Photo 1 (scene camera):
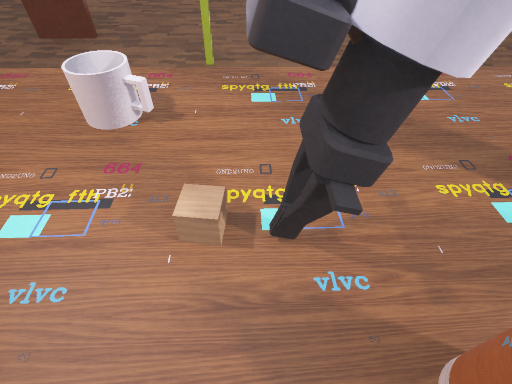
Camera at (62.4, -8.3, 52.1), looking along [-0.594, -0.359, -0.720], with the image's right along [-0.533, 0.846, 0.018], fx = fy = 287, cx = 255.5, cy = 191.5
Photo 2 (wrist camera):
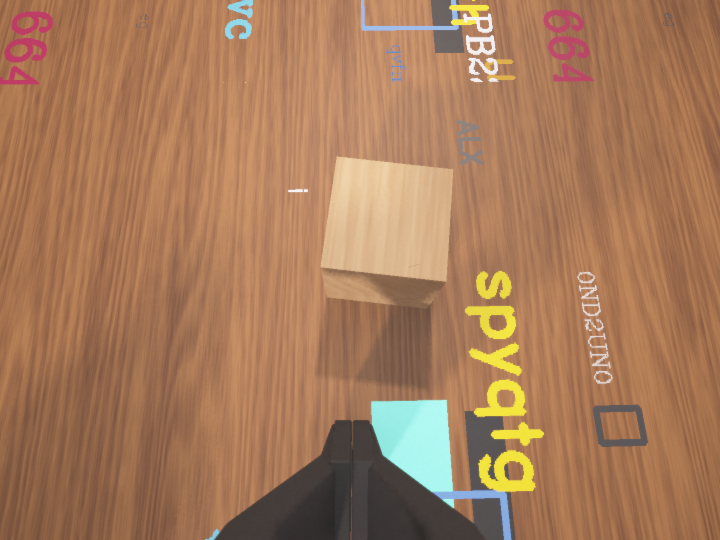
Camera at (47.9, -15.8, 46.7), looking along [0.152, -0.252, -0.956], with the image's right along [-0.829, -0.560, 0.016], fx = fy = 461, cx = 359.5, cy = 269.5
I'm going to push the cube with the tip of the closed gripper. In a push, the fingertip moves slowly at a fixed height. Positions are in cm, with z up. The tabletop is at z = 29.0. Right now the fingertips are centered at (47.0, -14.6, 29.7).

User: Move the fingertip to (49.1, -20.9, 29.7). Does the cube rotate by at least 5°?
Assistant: Yes.

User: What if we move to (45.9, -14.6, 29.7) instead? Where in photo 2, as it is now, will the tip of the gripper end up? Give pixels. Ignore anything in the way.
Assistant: (379, 478)

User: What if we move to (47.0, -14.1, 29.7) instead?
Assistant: (343, 471)

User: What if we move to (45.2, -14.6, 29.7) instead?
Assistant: (395, 490)
